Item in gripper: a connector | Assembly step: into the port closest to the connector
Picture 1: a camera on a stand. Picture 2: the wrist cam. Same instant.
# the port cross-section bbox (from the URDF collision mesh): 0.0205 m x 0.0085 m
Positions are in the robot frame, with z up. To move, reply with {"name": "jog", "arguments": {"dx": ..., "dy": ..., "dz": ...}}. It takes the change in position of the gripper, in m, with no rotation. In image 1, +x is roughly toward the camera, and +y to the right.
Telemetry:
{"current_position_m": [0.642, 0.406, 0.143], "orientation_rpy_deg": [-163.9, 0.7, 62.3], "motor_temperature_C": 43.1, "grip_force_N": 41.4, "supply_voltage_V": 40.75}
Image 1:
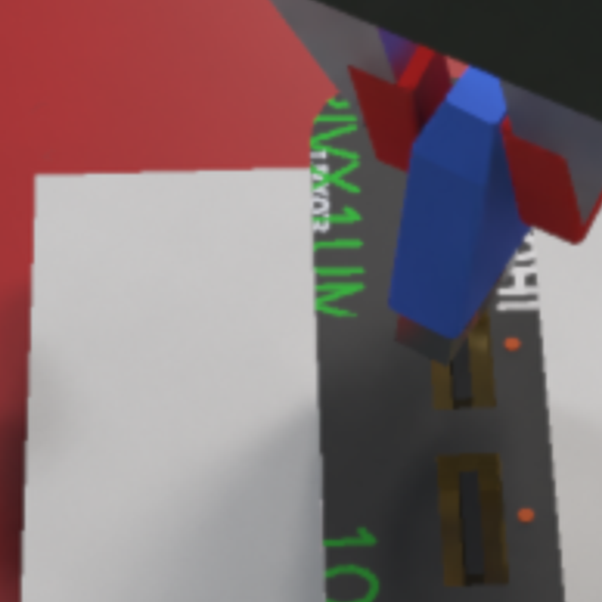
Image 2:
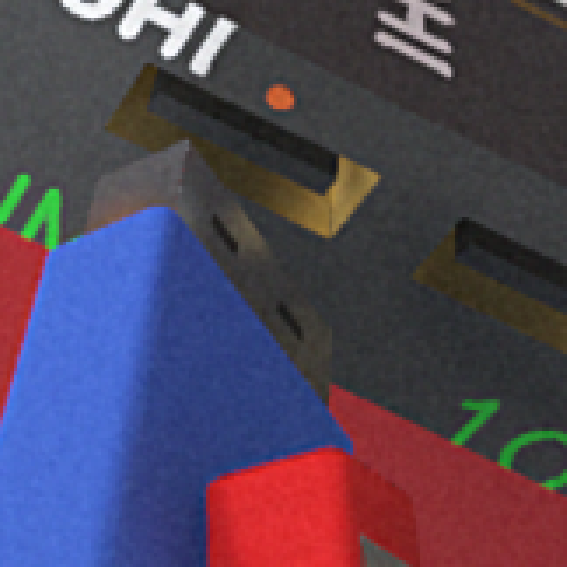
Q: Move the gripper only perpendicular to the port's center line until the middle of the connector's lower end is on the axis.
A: {"name": "jog", "arguments": {"dx": 0.000, "dy": 0.001, "dz": 0.000}}
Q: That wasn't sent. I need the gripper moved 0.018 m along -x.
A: {"name": "jog", "arguments": {"dx": -0.018, "dy": 0.000, "dz": 0.000}}
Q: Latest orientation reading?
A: [-163.9, 0.7, 62.3]
